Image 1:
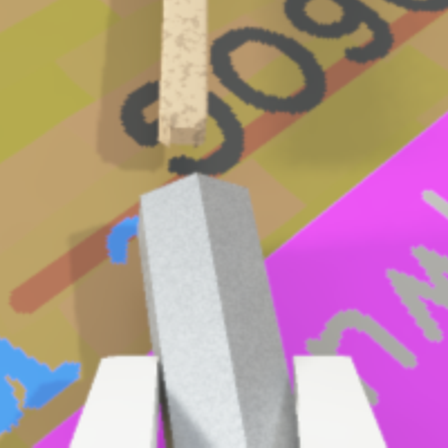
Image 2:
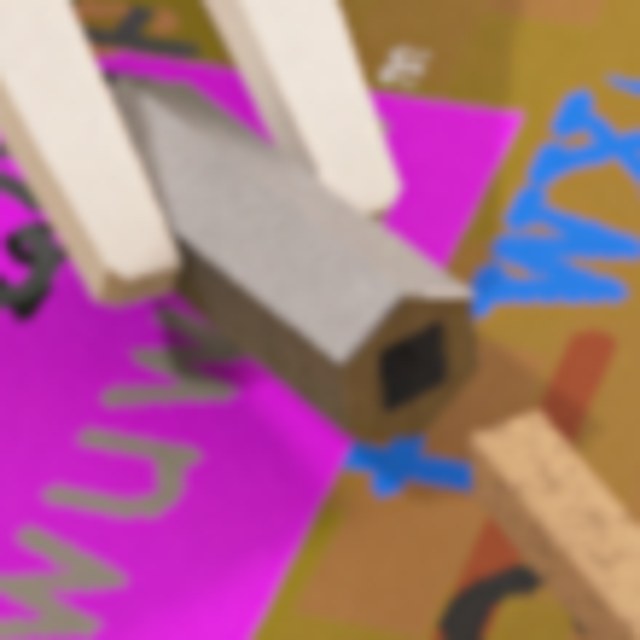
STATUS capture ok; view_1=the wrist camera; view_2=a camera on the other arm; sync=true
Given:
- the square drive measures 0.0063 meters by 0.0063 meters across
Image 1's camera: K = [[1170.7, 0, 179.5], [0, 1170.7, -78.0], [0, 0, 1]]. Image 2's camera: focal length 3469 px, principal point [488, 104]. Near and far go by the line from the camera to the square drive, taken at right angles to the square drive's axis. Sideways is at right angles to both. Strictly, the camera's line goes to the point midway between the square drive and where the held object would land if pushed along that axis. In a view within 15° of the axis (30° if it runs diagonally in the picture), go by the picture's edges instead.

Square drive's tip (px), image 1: [182, 135]
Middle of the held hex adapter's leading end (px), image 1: [191, 208]
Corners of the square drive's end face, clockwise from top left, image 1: [164, 122], [202, 124], [200, 149], [162, 147]
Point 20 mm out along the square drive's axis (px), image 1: [180, 262]
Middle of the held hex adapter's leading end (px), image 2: [413, 366]
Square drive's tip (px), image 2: [497, 443]
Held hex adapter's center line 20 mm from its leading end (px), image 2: [275, 259]
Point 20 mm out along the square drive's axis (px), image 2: [382, 307]
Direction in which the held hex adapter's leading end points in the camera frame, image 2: [0.61, 0.41, -0.68]
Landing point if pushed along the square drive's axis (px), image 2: [482, 449]
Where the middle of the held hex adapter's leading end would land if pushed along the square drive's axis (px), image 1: [192, 136]
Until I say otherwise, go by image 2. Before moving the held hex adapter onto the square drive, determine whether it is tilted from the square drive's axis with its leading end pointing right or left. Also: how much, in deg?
9° right
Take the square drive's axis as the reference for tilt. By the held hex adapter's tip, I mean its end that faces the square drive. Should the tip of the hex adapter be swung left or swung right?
It should be swung left.
